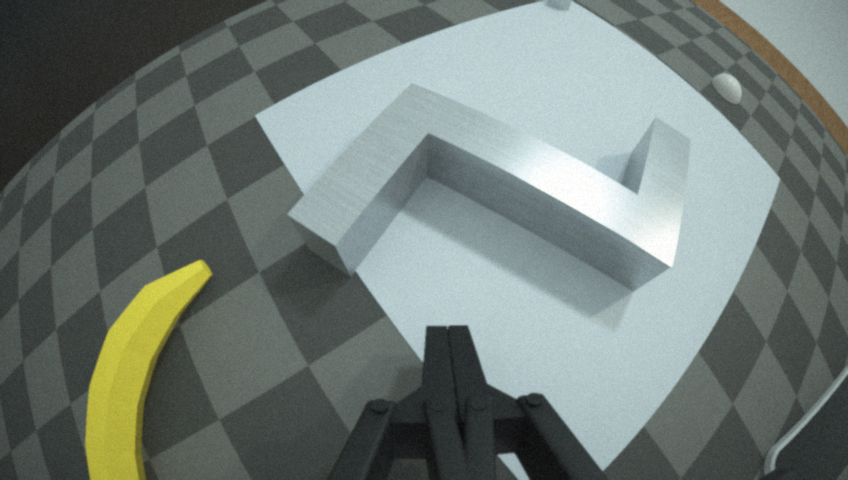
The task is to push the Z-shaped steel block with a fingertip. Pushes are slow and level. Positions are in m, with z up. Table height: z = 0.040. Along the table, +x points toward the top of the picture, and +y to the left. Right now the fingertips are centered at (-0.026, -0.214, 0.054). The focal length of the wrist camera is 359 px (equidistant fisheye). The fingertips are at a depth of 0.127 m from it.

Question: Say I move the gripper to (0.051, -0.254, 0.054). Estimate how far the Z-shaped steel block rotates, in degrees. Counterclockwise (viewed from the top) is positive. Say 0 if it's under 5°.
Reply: 0
